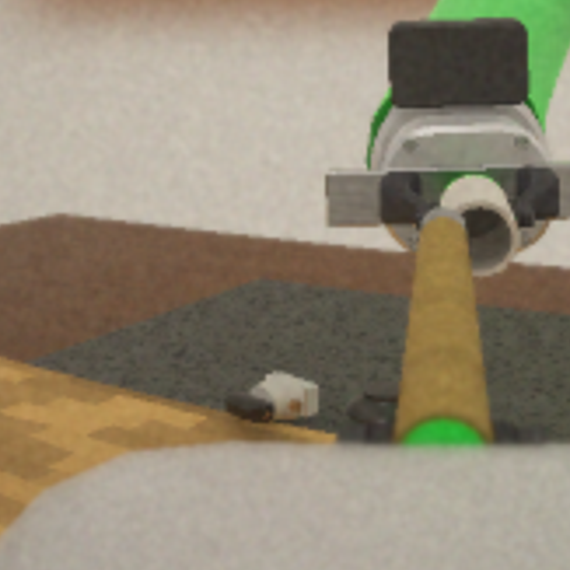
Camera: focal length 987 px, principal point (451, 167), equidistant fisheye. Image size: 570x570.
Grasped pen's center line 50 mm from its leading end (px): (443, 278)
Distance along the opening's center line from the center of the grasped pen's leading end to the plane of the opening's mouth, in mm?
Unclear from nearly end-on: about 0 to 20 mm. A side view would settle it.
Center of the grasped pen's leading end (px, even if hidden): (443, 228)
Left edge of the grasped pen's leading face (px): (425, 228)
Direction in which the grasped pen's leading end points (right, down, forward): [-0.01, -0.12, 0.99]
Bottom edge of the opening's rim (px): (479, 271)
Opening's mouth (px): (479, 239)
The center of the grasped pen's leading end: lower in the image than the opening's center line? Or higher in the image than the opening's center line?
Higher
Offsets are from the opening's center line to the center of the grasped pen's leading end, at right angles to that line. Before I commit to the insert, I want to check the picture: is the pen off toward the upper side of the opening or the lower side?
It's off toward the upper side in the picture.
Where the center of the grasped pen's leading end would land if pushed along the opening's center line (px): (443, 227)
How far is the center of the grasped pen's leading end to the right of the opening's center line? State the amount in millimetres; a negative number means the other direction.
-8.3
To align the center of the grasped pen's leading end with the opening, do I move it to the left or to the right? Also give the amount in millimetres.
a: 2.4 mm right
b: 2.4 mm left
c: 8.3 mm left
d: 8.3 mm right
d
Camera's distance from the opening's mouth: 22.6 cm
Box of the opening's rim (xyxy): [446, 207, 512, 271]
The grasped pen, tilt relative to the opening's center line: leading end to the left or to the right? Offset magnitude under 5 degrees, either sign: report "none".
none
